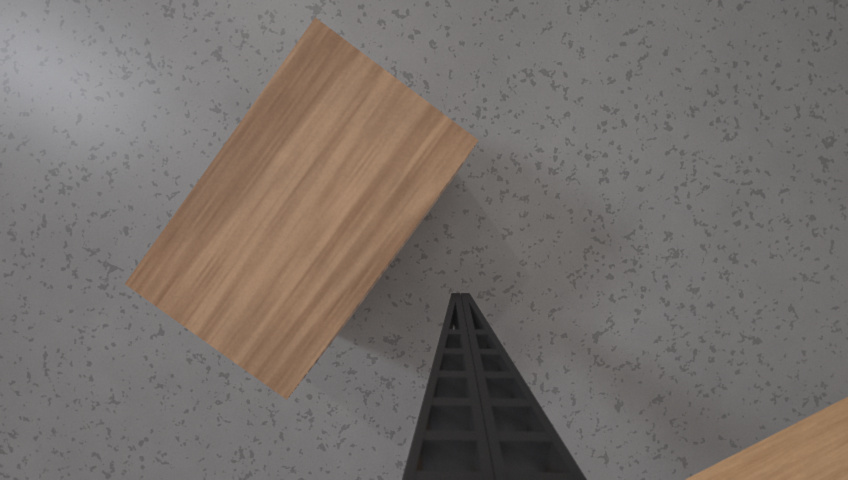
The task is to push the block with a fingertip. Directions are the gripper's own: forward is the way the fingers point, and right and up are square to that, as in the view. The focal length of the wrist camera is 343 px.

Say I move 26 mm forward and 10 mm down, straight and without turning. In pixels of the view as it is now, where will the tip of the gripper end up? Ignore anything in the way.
(452, 289)

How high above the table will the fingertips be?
9 mm

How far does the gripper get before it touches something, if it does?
All the way

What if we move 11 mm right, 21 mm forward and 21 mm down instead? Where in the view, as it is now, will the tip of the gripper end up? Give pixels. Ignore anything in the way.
(477, 317)

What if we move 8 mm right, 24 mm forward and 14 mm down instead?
(472, 300)

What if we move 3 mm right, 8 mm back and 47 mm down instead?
(461, 420)
